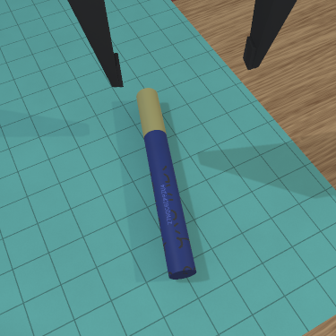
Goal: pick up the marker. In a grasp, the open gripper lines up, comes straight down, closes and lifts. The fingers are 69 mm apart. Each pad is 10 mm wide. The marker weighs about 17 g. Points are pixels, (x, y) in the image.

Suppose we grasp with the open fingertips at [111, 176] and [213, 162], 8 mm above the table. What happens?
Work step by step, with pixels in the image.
Way in: clear.
The fingers overlap it by 8 mm from their tips.
Width at the pads: 15 mm
Once gripped, the pads press on it about 5° from head-on.
Weight: about 17 g
Center of mass: [162, 172], 3 mm horizontally from the middle of where it's gripped
The pads can hold that.
Answer: It's held firmly, and lifts cleanly.
